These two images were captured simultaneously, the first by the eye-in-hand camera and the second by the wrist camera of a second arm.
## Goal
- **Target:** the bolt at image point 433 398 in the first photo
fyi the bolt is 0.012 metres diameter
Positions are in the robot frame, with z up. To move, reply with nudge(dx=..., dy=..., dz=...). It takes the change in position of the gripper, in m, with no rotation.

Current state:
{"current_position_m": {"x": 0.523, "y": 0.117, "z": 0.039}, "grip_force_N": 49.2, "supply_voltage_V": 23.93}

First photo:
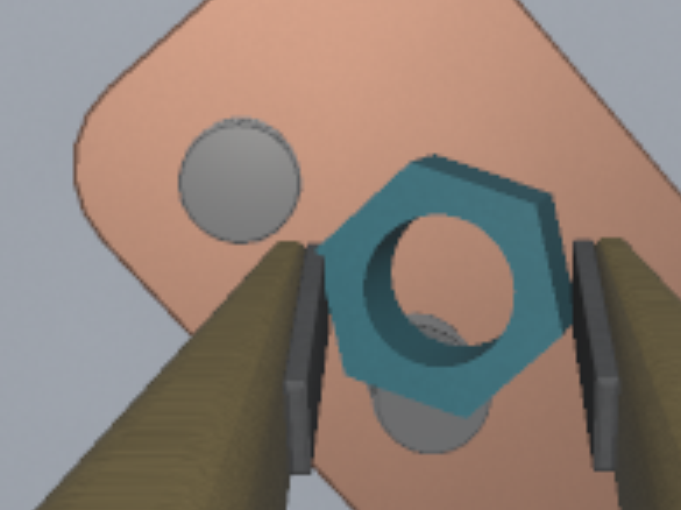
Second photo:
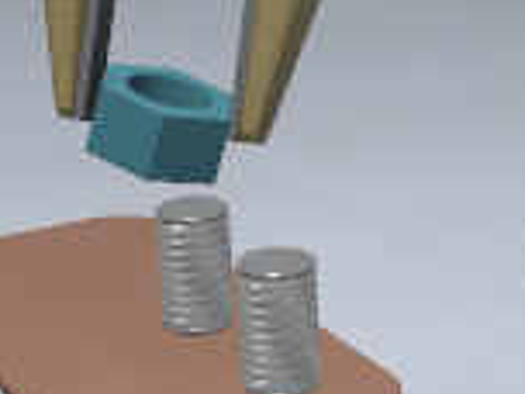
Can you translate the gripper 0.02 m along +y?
nudge(dx=0.000, dy=0.020, dz=0.000)
